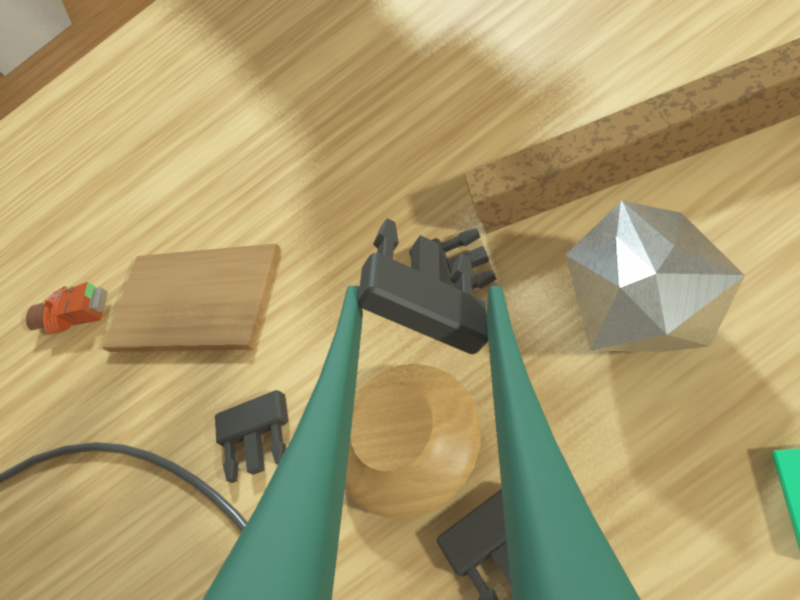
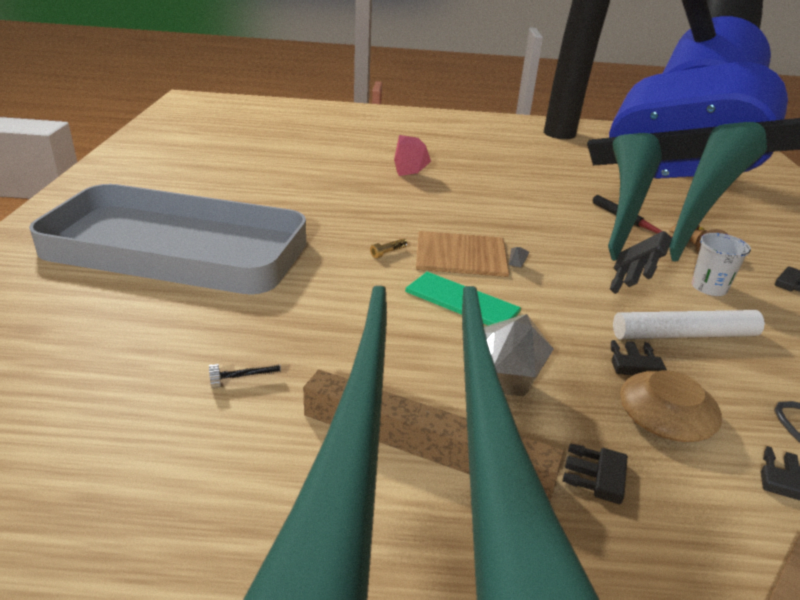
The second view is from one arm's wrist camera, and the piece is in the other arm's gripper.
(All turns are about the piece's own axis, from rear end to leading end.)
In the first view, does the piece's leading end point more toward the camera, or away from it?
Away
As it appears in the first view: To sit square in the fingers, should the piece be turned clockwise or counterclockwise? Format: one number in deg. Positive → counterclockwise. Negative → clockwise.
+30
